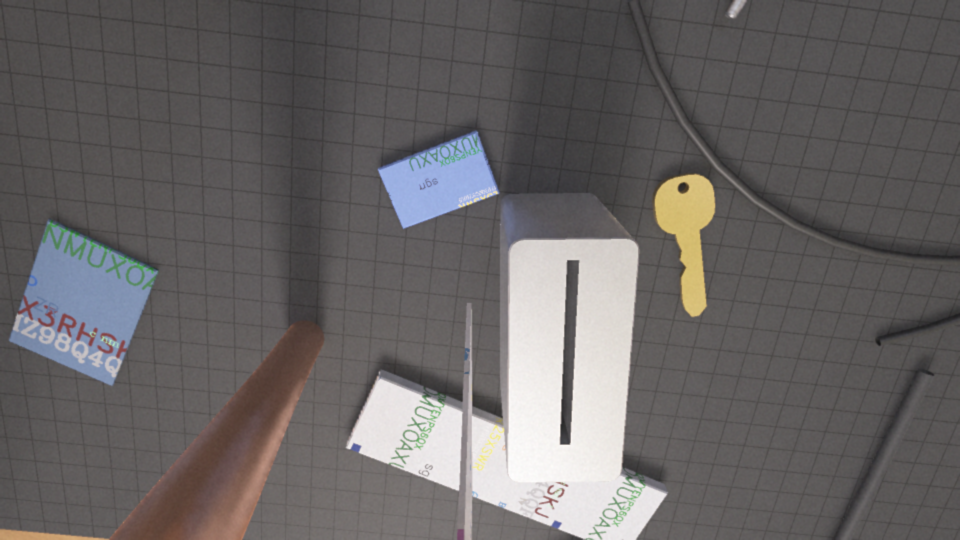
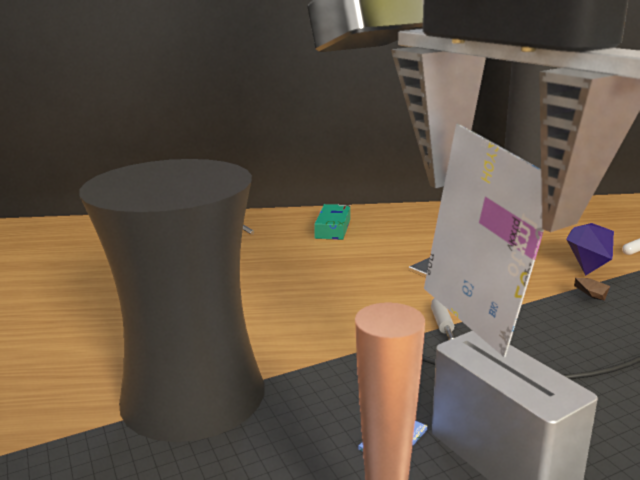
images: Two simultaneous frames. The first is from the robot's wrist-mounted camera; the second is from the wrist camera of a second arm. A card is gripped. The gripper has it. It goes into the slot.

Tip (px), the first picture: [469, 404]
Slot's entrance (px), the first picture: [568, 357]
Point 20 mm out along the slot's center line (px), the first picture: [580, 396]
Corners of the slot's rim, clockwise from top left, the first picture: [566, 259], [579, 259], [570, 444], [559, 445]
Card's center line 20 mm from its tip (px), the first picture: [468, 477]
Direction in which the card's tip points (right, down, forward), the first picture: [0.01, -0.50, 0.86]
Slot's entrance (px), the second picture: [505, 366]
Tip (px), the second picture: [461, 320]
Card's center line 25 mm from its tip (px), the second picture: [472, 276]
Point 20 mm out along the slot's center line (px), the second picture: [509, 331]
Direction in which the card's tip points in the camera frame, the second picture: [-0.07, 0.84, 0.54]
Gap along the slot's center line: 32.1 mm
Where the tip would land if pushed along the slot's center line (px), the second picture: [457, 379]
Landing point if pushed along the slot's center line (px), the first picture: [471, 340]
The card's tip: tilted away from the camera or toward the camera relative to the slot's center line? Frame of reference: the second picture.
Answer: Away
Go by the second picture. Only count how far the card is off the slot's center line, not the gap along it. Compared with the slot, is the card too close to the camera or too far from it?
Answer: Too close
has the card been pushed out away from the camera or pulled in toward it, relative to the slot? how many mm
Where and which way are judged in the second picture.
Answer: pulled in toward the camera, 16.4 mm
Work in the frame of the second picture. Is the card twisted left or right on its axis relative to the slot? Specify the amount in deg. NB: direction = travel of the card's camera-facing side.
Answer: Left, 1°
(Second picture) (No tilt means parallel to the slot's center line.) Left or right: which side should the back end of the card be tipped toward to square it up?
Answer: Left
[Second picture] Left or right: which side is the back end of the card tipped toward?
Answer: Right
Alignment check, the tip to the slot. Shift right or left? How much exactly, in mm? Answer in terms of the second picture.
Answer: Right, 21.8 mm
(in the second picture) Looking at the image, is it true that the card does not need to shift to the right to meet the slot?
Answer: No
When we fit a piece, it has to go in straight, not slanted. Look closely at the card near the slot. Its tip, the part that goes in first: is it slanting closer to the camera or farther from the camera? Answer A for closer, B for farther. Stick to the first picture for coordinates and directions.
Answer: A
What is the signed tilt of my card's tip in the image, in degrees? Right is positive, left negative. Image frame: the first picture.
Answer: 2°
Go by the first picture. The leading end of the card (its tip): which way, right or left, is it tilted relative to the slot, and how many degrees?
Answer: Right, 2°
